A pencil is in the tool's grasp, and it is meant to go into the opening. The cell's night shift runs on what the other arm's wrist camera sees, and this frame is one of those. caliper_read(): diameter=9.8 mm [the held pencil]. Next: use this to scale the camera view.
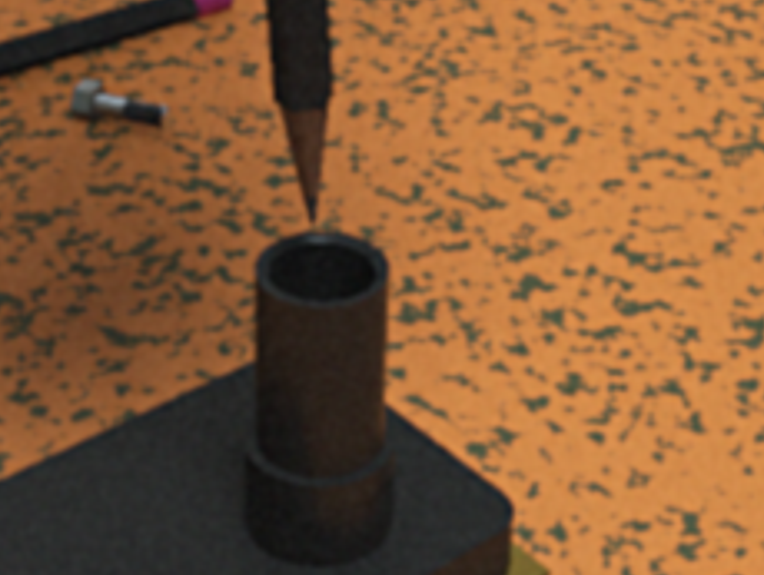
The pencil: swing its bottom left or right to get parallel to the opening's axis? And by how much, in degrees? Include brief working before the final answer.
Bottom at (312, 223)
30 mm back along its center line: (301, 59)
If it were straight, that would be at (314, 59)
The difference has a component of 13.5 px left
At about 6.47 px/mm, that's 13.5 / 6.47 = 2.1 mm
Its top leans asin(2.1 / 30) = 4° that way, so its bottom points right
Final answer: 4 degrees left

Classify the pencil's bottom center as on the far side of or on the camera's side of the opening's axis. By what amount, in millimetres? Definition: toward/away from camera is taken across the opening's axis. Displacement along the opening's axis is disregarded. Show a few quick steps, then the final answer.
Bottom at (312, 223), opening at (322, 267)
Gap along the axis ≈ 6.9 mm
Pushed straight in, it lands at (312, 258)
Its miss has a component of 8.8 px away from the camera
Scale that way ≈ 3.44 px/mm
Offset = 8.8 / 3.44 = 2.6 mm
Final answer: 2.6 mm to the far side
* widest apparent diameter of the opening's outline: 108 px
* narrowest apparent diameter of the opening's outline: 61 px
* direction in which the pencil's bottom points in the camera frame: [0.04, 0.88, 0.48]
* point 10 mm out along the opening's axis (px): (323, 215)
